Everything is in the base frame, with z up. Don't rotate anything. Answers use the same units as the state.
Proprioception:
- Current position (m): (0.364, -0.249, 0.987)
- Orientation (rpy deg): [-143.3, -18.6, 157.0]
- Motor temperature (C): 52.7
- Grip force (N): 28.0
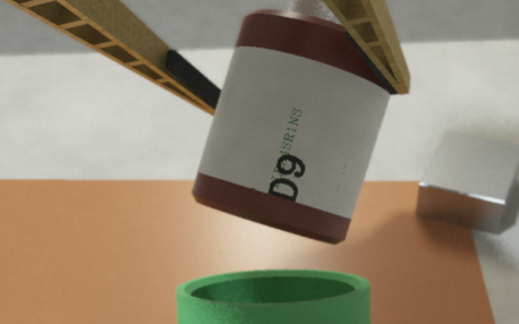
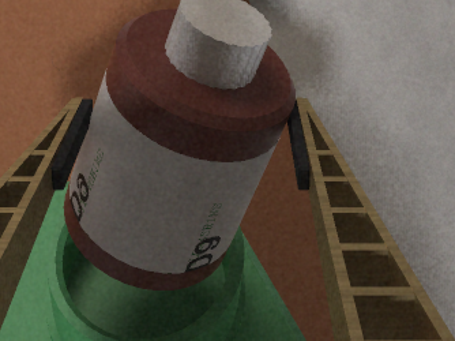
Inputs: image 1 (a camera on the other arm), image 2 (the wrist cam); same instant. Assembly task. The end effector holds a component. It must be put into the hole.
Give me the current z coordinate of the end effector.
0.987
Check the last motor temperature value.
52.7 C
